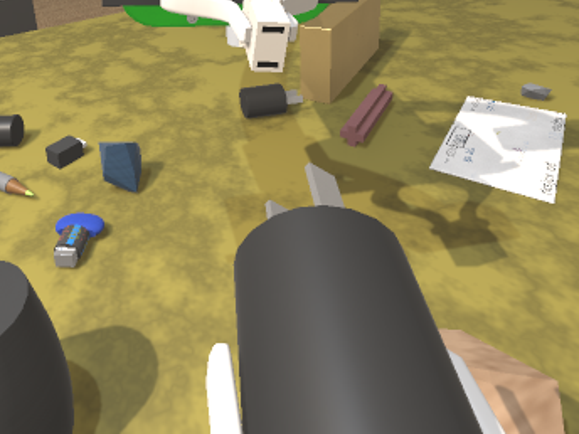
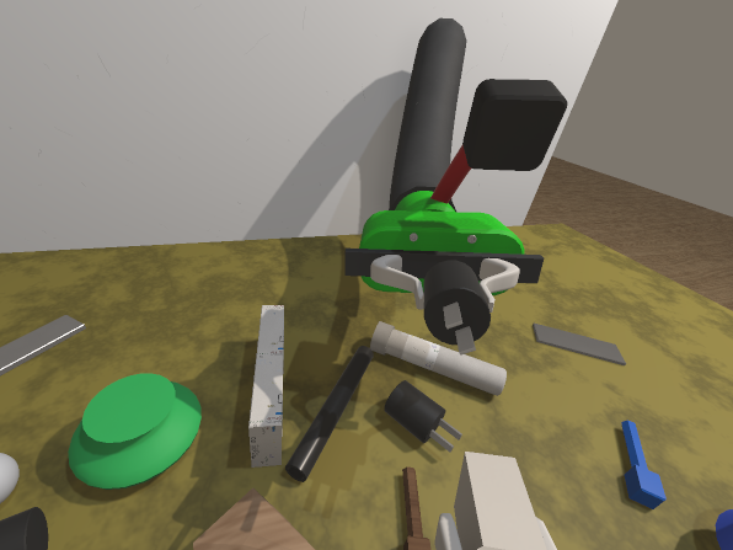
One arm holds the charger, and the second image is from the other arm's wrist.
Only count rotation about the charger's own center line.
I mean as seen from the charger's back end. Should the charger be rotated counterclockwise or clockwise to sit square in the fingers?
counterclockwise
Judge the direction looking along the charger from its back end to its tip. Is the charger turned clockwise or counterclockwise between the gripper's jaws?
clockwise
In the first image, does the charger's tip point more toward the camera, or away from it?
away
